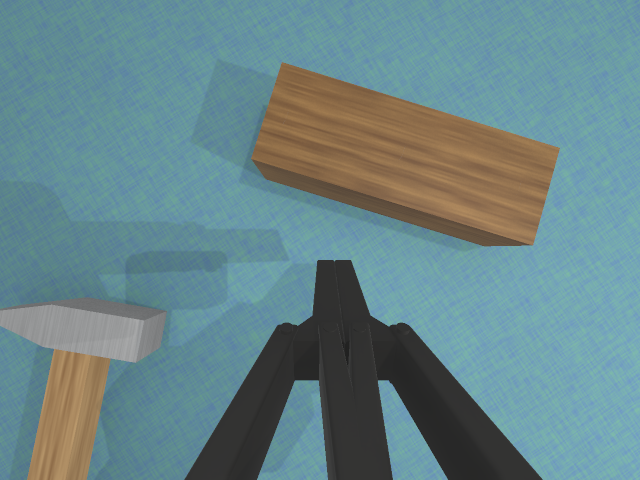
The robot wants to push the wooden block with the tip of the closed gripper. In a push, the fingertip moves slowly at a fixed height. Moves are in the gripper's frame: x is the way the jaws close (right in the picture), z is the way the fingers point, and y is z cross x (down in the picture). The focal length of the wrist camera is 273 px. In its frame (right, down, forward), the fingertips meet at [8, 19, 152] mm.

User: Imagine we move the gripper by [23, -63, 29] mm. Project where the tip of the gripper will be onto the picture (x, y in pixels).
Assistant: [374, 152]

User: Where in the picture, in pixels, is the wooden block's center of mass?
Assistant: [395, 165]

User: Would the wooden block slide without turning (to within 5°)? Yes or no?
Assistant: No
